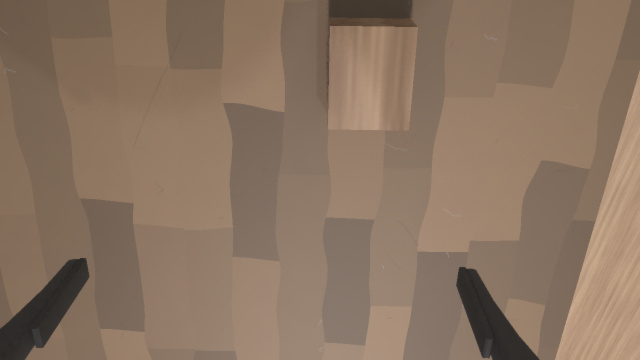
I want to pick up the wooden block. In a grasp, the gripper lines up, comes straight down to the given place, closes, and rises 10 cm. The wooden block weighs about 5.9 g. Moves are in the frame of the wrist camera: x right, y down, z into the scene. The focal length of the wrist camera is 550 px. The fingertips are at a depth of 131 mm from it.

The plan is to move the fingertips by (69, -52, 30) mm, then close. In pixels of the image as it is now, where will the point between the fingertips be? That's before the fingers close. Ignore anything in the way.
(515, 78)

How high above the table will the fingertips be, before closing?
7 mm

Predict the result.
A finger hits the wooden block on the way in.
